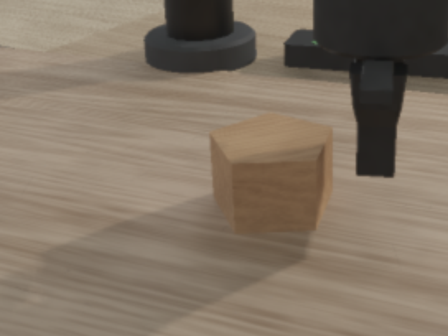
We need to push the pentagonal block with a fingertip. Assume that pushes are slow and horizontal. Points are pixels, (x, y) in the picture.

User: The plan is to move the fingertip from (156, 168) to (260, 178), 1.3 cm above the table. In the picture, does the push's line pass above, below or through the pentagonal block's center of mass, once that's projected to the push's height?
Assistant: Through it

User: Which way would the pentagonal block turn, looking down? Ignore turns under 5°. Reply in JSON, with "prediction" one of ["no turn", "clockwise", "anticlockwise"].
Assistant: {"prediction": "no turn"}
